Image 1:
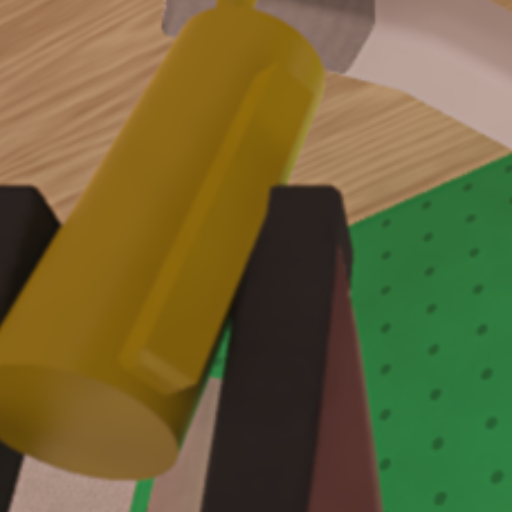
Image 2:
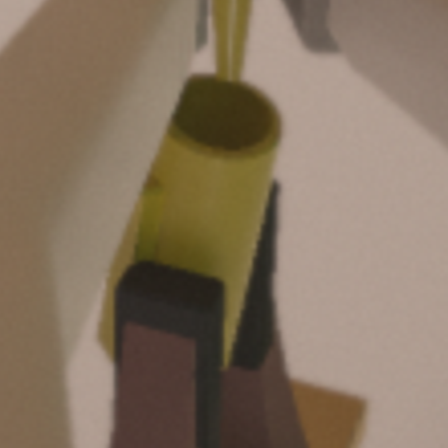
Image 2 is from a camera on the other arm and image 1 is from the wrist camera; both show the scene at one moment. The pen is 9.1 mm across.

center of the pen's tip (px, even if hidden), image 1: x=228, y=36
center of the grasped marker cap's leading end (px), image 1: x=252, y=64
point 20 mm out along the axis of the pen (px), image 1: x=186, y=244
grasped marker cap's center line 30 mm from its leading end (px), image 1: x=94, y=381
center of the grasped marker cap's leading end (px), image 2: x=220, y=113
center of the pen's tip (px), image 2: x=228, y=74
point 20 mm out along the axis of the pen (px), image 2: x=222, y=245
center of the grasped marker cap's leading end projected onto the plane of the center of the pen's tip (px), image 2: x=221, y=85
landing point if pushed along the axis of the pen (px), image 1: x=257, y=35
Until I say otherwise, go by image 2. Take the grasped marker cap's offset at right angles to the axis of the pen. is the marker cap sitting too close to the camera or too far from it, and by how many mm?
too close to the camera, 2 mm
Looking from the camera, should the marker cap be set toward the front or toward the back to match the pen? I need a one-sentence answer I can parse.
It should be set toward the back.
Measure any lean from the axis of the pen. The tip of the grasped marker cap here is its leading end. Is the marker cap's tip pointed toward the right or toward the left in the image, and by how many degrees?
Toward the right, 7°
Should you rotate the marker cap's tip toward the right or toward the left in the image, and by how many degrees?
Toward the left, 7°
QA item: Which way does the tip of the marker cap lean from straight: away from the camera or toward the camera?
The tip leans 11° toward the camera.
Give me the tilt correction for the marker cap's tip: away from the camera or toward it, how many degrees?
Away from the camera, 11°
